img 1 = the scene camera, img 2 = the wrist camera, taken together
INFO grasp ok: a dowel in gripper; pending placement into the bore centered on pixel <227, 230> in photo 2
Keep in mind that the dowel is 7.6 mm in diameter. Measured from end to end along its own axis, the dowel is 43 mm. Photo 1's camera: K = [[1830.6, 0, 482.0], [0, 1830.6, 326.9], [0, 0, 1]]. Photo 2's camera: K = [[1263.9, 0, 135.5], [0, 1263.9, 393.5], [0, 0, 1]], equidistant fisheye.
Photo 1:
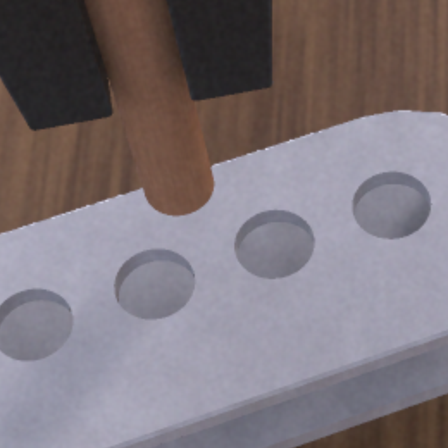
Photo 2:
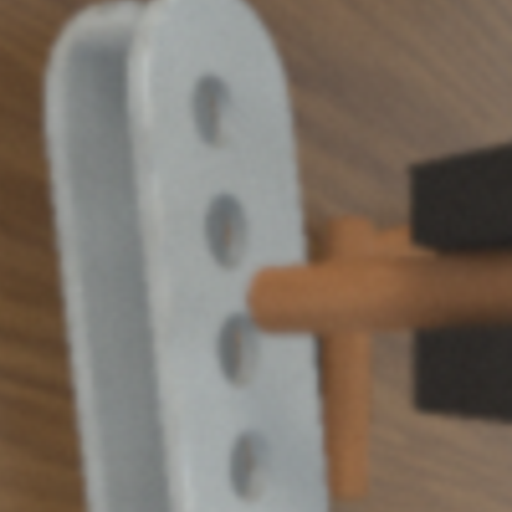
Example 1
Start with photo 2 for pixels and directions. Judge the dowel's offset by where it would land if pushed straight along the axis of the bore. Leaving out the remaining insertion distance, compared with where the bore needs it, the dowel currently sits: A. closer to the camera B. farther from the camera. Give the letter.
A
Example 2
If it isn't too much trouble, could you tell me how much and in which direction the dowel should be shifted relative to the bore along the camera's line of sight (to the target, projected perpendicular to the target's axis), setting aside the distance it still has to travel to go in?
5.4 mm away from the camera
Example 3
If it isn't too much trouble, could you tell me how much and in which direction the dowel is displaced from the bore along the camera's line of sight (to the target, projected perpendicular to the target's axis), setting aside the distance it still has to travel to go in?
5.4 mm toward the camera
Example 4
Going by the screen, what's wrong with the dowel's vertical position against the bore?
It's low
